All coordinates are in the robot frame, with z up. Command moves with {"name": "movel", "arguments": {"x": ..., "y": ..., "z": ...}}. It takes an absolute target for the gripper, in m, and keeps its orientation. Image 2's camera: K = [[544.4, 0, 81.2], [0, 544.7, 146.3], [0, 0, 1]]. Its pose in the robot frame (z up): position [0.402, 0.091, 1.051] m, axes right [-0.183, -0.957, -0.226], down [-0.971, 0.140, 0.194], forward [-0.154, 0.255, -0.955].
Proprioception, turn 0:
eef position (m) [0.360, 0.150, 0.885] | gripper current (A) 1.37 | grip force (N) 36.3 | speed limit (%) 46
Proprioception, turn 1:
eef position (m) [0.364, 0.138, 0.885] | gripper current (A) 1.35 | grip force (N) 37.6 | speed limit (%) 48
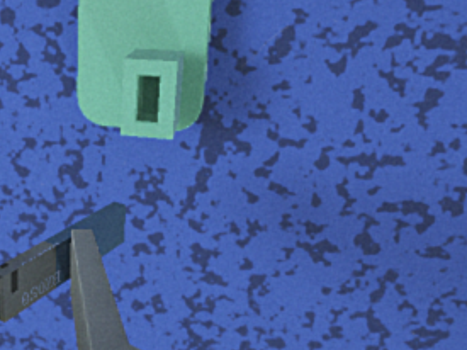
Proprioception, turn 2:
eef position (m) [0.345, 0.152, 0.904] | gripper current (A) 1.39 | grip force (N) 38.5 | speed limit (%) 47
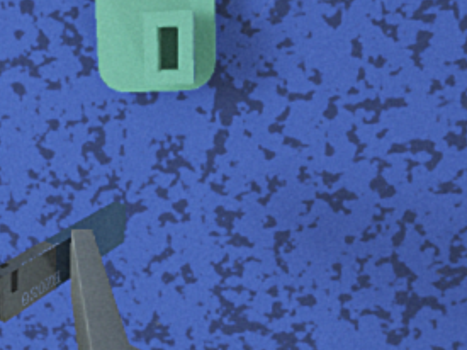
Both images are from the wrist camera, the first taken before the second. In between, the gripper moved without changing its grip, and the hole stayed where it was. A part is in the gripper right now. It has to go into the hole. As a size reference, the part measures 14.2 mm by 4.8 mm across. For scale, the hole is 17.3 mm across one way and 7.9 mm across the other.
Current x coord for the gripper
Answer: 0.345 m
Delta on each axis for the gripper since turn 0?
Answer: [-0.015, 0.002, 0.019]
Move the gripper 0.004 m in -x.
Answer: {"name": "movel", "arguments": {"x": 0.341, "y": 0.152, "z": 0.904}}
